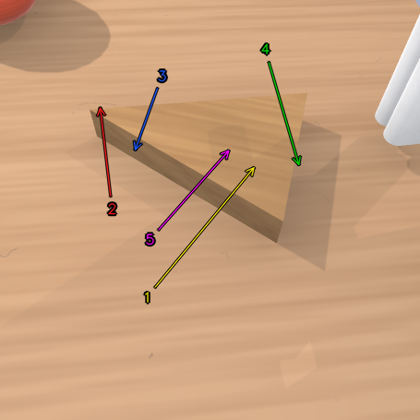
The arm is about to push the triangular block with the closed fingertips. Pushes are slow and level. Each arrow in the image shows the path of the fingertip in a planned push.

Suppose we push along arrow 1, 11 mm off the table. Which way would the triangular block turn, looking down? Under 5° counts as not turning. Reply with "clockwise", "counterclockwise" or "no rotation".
counterclockwise
